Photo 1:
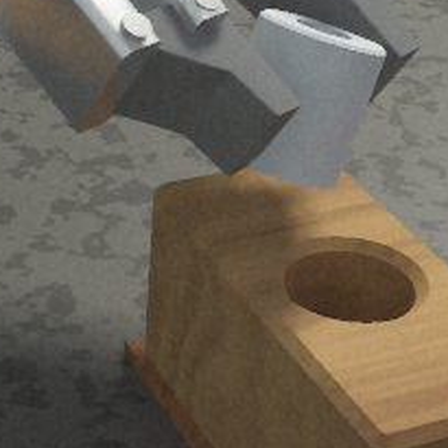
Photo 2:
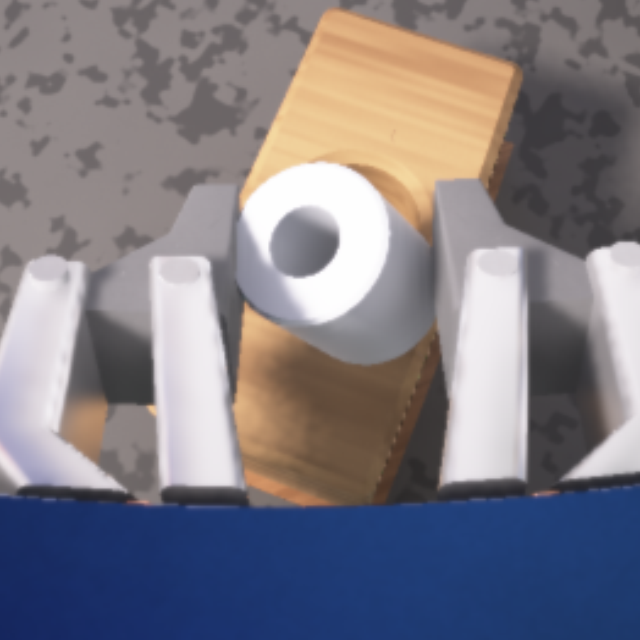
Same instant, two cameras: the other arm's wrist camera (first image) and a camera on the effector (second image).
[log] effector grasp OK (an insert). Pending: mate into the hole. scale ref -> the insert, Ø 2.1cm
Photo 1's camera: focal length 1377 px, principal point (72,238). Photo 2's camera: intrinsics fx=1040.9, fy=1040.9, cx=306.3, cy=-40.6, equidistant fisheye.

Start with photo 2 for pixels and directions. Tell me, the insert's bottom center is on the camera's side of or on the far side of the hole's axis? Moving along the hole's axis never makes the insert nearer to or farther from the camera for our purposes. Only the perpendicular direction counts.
Camera's side
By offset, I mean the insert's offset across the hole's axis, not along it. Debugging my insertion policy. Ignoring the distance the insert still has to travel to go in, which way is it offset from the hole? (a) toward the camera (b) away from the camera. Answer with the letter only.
a
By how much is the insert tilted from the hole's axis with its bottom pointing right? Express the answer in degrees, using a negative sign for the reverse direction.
21
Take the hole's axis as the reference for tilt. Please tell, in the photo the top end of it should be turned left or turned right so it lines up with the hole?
right
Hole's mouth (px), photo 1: (350,277)
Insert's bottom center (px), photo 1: (275,164)
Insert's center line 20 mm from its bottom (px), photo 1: (317,48)
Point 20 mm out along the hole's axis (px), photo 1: (367,171)
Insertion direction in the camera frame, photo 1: [-0.02, 0.84, 0.54]
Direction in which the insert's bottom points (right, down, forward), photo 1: [-0.29, 0.91, 0.30]
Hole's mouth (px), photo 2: (353,221)
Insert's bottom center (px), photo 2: (370,291)
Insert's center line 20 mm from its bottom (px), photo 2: (314,248)
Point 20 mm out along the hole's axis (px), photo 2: (354,173)
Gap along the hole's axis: 15.1 mm
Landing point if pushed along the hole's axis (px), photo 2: (368,319)
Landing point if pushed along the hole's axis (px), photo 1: (266,242)
